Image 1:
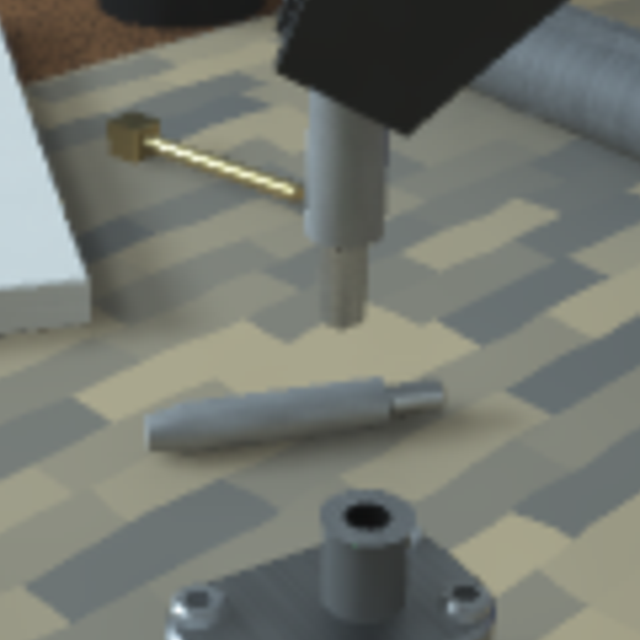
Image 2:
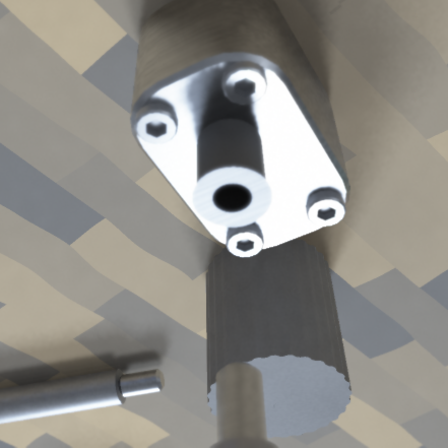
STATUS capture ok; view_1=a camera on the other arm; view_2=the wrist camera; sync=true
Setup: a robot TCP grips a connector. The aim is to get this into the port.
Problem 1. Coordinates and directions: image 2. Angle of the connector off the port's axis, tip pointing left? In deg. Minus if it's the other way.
0
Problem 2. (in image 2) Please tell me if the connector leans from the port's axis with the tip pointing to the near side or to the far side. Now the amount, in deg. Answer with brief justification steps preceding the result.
If it were straight, the connector would be seen about 55° from end-on
It's seen about 55° from end-on
Its rear end leans 55 - 55 = 0°
So: 0°
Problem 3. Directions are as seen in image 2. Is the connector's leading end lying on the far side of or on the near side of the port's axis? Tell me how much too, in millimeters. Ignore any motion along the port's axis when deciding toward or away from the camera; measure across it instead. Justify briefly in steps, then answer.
Image 2: tip at [238, 371], port at [232, 197]
Image 1: tip at [340, 321], port at [367, 517]
Let g be the gap along the axis, d the offset away from image 2's camera, and s the offset to the right in image 2
s ≈ -0.3 mm
In image 2 it looks 20.8 mm out along the axis: 0.68 g + 0.73 d = 20.8
In image 1 it looks -4.1 mm across the axis (right is positive): -0.99 d + 0.15 s = -4.1
Solving: g = 26.2 mm, d = 4.1 mm
So: far side, 4.1 mm
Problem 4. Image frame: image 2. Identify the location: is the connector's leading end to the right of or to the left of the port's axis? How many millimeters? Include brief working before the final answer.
Tip at [238, 371], port at [232, 197]
Gap along the axis ≈ 26.3 mm
Pushed straight in, it lands at [231, 218]
Its miss has a component of 2.3 px left
Scale that way ≈ 6.89 px/mm
Offset = 2.3 / 6.89 = 0.3 mm
So: left, 0.3 mm
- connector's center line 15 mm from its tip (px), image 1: [346, 196]
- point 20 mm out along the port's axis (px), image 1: [375, 371]
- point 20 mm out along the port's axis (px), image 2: [238, 308]
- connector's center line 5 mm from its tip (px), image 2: [240, 408]
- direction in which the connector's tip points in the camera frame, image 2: [0.00, -0.63, 0.78]
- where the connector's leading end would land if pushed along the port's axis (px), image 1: [333, 516]
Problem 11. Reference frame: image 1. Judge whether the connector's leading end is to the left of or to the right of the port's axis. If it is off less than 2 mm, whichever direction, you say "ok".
left
